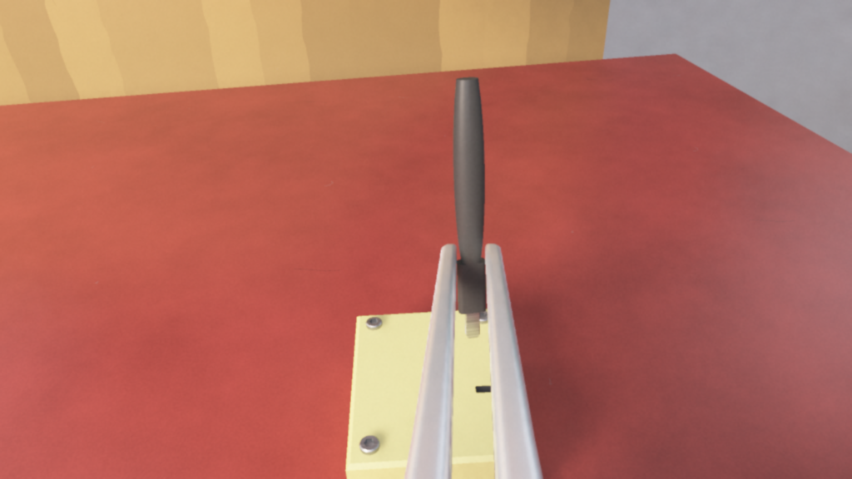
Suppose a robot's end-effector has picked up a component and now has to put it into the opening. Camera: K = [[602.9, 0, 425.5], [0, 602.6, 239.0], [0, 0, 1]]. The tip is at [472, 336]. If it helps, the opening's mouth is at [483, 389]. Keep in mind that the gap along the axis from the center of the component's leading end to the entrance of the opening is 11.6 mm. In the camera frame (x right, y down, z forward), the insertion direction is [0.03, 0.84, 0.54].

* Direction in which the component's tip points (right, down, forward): [0.05, 0.91, 0.41]
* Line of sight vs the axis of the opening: 43°
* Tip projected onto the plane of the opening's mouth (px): [472, 368]

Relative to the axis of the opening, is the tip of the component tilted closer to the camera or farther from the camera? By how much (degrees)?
Closer, 9°

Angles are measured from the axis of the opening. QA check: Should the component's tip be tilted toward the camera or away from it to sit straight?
The tip should be tilted 9° away from the camera.

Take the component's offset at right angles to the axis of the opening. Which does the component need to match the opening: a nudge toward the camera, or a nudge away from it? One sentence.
It needs a nudge toward the camera.

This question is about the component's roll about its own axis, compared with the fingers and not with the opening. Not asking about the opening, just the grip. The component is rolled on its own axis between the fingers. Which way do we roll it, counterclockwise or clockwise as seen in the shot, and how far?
Clockwise, 11°

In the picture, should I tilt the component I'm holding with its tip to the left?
Yes
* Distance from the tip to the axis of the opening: 8 mm
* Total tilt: 9°
